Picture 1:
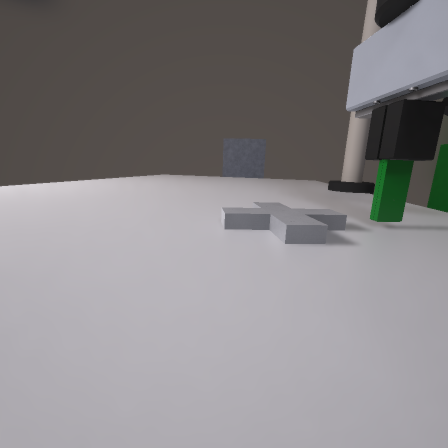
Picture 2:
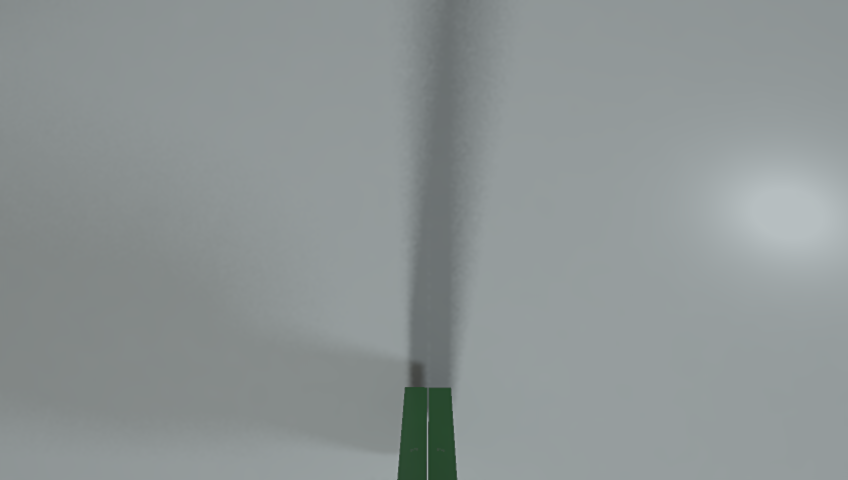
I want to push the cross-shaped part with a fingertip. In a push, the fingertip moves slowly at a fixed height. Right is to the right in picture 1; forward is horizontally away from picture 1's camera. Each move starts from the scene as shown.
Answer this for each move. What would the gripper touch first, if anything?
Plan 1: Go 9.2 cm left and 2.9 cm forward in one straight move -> The cross-shaped part
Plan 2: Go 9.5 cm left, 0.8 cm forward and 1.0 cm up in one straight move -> The cross-shaped part
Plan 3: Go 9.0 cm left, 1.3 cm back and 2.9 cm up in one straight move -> Nothing
